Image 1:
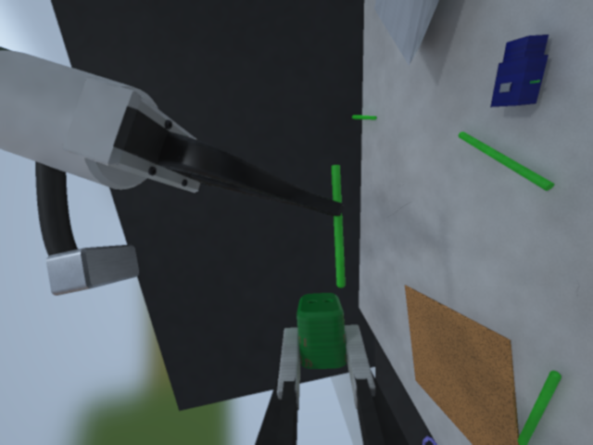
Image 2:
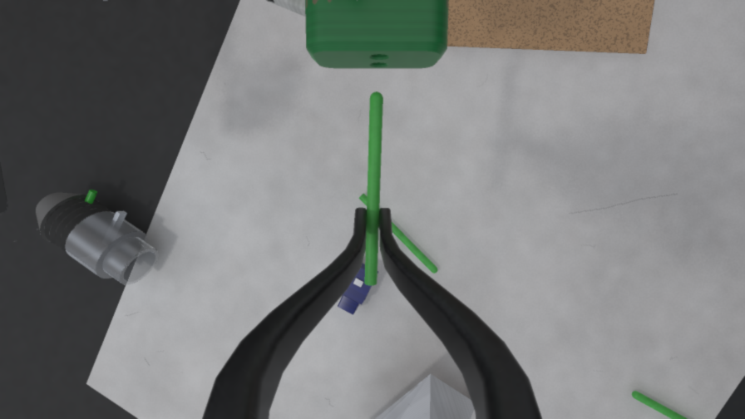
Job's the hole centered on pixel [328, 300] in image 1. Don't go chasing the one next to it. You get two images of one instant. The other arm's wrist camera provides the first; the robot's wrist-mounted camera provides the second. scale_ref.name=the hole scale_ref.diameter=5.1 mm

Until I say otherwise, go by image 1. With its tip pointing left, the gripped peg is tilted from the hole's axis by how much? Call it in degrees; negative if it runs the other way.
1.8

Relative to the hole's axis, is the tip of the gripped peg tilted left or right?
Left

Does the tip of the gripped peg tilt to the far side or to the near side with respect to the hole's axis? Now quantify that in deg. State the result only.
Far side, 1.4°
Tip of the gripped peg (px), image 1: (341, 287)
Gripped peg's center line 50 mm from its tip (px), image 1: (337, 201)
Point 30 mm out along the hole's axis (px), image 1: (324, 248)
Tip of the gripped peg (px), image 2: (376, 91)
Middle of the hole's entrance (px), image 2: (378, 65)
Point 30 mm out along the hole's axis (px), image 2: (378, 158)
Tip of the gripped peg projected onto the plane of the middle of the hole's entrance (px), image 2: (376, 70)
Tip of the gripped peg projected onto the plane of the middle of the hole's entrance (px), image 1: (342, 300)

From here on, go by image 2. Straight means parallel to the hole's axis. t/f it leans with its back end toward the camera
false

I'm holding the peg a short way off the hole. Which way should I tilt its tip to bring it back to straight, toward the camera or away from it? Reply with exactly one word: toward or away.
away
